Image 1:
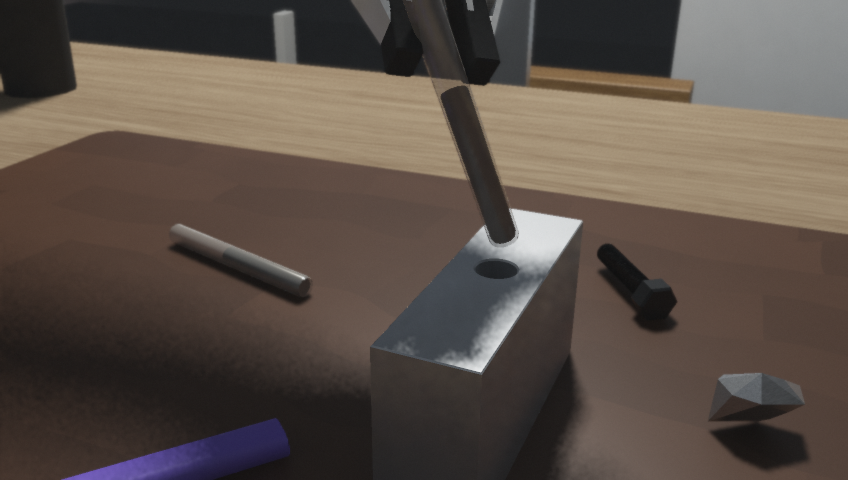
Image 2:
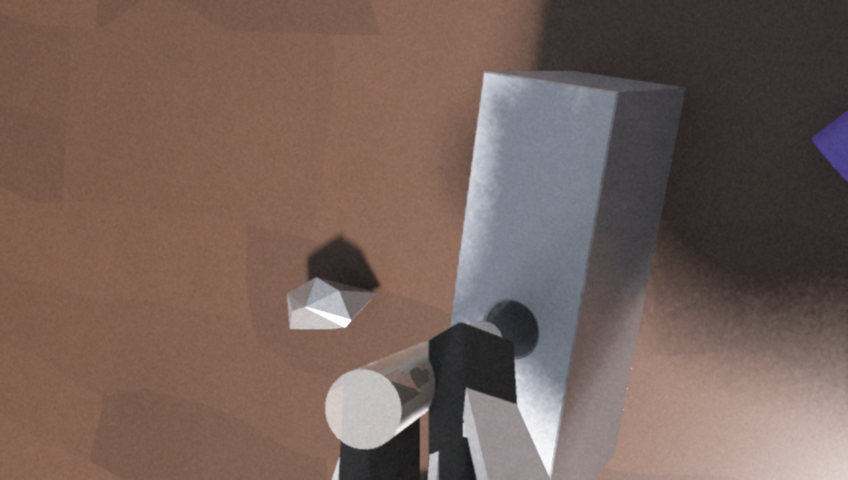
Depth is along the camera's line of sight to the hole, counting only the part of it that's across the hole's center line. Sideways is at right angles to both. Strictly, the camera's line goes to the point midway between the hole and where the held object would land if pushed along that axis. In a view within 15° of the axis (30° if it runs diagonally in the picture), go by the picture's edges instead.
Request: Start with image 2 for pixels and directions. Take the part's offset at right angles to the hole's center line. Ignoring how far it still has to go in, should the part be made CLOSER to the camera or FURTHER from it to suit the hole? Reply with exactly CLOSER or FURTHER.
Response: CLOSER

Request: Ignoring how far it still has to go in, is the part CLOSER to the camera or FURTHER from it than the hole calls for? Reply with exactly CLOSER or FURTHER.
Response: FURTHER

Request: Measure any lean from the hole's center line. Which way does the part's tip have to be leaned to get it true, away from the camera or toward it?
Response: Toward
